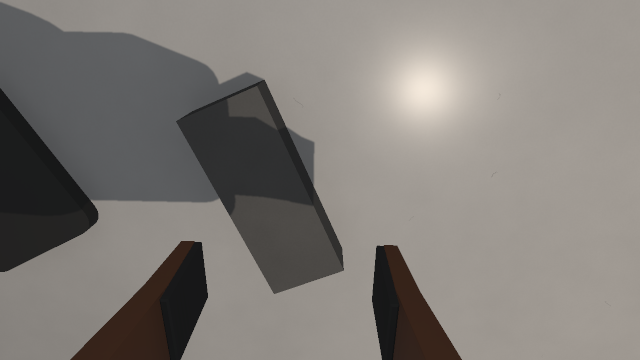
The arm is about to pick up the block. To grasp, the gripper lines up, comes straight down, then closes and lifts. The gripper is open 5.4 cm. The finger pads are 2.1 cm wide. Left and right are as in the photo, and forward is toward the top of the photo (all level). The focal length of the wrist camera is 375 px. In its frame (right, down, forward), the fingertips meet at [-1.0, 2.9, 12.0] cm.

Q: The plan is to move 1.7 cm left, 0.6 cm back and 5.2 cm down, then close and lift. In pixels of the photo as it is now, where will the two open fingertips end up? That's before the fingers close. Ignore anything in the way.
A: [204, 211] and [322, 214]

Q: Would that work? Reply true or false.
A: false

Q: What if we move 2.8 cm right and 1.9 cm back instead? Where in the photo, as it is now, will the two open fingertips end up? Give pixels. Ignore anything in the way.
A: [292, 317] and [452, 321]

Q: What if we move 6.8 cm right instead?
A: [419, 271] and [589, 275]

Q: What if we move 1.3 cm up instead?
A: [192, 295] and [379, 299]

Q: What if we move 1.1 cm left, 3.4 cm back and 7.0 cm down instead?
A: [231, 245] and [333, 247]
